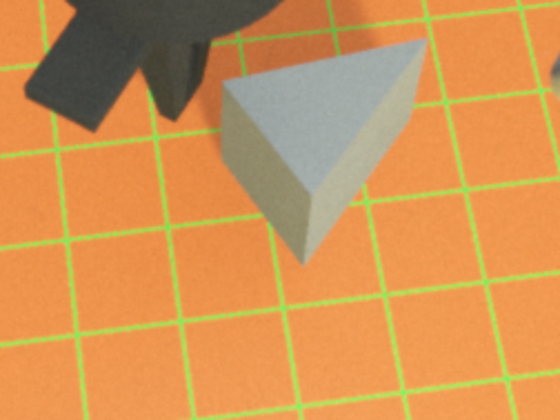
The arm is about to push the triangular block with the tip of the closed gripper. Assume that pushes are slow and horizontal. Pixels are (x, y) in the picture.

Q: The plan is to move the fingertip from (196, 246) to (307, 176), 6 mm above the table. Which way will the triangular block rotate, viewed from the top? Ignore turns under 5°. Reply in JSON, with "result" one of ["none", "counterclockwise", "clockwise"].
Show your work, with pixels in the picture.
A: In the picture, it goes mostly right.
The center of mass is at (316, 144). Projected to the push's height, it's at (313, 171).
The push's line passes through the center of mass.
Pushing right, through the center of mass, slides it with almost no turn.
Answer: {"result": "none"}
